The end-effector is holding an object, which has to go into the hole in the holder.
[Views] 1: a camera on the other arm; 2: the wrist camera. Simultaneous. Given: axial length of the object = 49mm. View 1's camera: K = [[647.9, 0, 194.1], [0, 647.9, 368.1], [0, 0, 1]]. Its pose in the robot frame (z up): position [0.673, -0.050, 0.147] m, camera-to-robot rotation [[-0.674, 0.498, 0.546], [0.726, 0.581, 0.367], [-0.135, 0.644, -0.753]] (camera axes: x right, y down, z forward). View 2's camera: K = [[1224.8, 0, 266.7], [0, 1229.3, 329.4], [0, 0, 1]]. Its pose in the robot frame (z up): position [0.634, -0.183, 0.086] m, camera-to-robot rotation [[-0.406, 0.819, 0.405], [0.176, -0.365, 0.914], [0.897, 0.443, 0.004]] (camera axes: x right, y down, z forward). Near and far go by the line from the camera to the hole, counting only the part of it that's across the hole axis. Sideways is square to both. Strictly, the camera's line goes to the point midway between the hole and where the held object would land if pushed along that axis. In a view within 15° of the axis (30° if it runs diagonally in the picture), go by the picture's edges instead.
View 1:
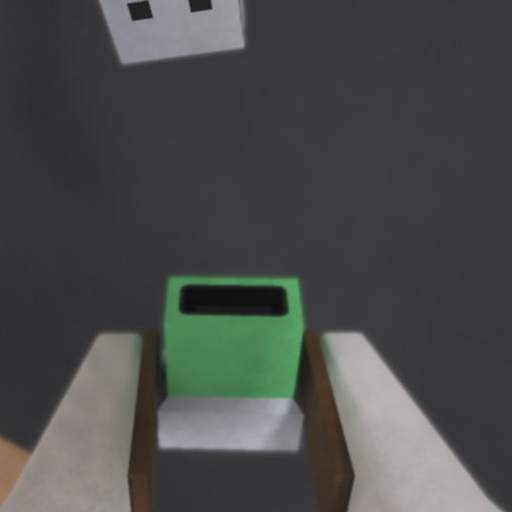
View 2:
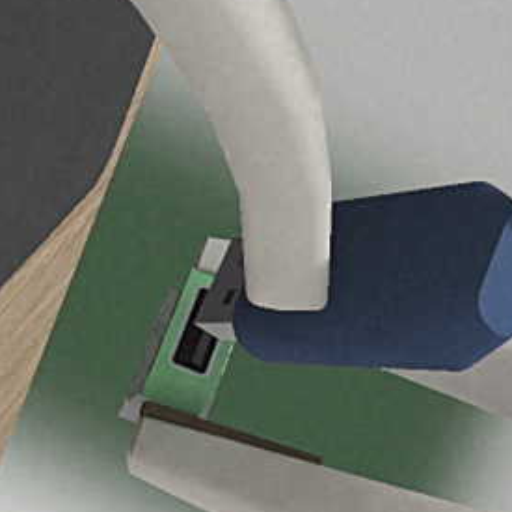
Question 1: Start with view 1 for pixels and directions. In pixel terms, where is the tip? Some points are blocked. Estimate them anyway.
(182, 40)

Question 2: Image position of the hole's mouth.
(233, 300)

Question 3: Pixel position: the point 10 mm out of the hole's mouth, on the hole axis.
(236, 232)

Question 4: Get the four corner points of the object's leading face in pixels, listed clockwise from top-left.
(123, 31), (244, 13), (245, 49), (121, 66)

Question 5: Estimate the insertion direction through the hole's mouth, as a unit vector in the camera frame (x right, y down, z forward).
[0.01, 0.72, 0.70]

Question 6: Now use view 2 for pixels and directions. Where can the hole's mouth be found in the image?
(202, 330)

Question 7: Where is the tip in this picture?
(226, 288)

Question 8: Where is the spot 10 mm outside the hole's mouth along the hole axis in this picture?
(216, 307)

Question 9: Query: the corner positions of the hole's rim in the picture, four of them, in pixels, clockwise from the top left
(200, 286), (233, 299), (204, 376), (170, 362)

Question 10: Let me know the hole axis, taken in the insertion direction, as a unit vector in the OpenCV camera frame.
[-0.24, 0.32, 0.92]

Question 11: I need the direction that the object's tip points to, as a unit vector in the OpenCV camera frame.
[-0.55, 0.00, 0.83]

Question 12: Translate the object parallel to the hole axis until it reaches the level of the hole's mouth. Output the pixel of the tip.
(182, 363)

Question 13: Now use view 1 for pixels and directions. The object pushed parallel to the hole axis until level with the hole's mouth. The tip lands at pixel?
(187, 294)

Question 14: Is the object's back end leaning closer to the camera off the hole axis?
Yes

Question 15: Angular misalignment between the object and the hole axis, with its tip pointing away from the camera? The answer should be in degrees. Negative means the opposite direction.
+25

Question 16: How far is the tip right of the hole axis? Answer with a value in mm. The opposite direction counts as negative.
-5.9

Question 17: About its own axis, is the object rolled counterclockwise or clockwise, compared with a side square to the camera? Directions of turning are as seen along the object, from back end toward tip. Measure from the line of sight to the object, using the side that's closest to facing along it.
Clockwise

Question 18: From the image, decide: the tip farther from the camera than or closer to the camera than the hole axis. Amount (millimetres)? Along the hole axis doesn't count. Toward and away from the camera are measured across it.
1.0 mm farther

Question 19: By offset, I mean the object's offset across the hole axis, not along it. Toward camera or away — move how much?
1.0 mm toward the camera.

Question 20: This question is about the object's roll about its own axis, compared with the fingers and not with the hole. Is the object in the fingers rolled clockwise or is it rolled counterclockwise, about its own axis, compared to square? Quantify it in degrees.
28° clockwise

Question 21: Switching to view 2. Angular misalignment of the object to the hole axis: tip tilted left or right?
Left
